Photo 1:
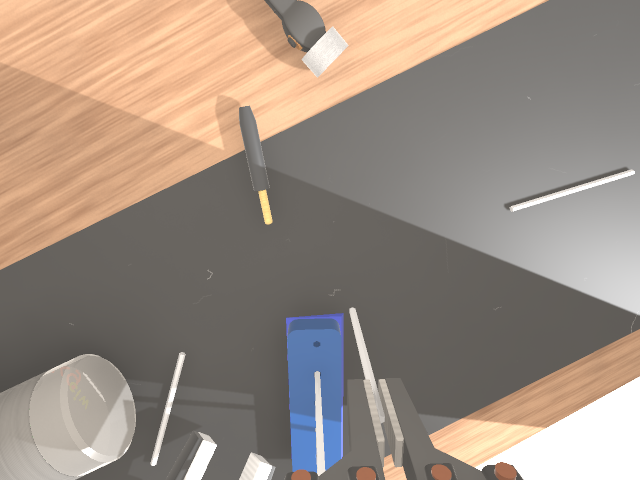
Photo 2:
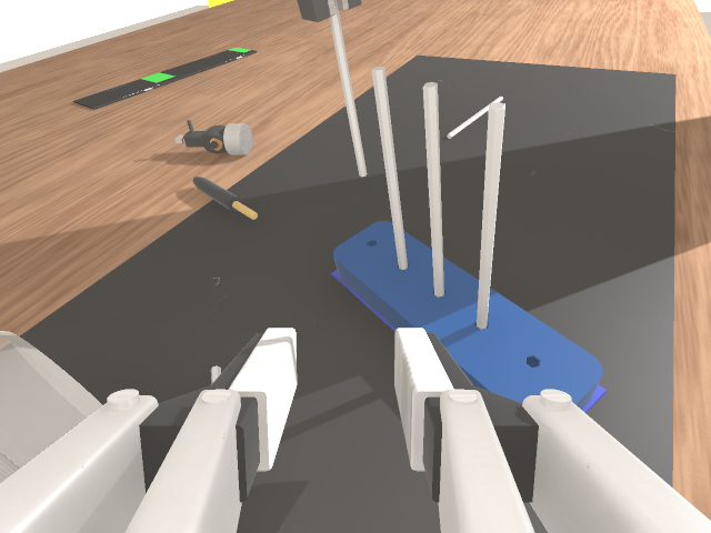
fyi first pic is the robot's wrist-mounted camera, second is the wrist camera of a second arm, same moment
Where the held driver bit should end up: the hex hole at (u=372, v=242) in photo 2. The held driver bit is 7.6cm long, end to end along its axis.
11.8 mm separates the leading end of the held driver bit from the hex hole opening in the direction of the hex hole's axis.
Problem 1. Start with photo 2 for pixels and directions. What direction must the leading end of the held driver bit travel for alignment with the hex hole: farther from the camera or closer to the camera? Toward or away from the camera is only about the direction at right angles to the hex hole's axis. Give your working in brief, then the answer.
Photo 2: tip at [363, 175], hex hole at [372, 242]
Photo 1: tip at [352, 310], hex hole at [316, 344]
Let g be the gap along the axis, d the offset away from photo 2's camera, and s the offset to the right in photo 2
s ≈ 1.5 mm
In photo 2 it looks 29.5 mm out along the axis: 0.75 g + 0.67 d = 29.5
In photo 1 it looks -15.6 mm out along the axis: 0.51 g - 0.72 d + 0.47 s = -15.6
Solving: g = 11.7 mm, d = 30.9 mm
So: closer

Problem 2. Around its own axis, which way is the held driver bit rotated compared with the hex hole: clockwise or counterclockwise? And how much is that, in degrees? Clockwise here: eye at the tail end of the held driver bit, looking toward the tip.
Hard to tell from this view: probably between 10° clockwise and 31° counterclockwise. A closer look or another angle would help.
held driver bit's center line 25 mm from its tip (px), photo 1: [358, 335]
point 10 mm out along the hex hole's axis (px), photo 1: [317, 354]
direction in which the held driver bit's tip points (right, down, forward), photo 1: [-0.02, -0.27, 0.96]
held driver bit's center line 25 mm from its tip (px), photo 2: [353, 121]
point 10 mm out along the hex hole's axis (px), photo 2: [368, 223]
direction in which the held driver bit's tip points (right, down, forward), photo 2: [0.17, 0.69, 0.70]
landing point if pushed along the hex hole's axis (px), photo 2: [367, 197]
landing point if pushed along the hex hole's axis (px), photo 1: [349, 300]

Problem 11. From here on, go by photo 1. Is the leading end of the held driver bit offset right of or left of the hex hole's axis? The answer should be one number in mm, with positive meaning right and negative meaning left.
20.7

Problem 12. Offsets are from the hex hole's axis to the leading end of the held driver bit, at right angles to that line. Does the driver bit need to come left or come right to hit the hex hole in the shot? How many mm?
Left, 20.7 mm

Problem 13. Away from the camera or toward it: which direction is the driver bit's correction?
Away from the camera.
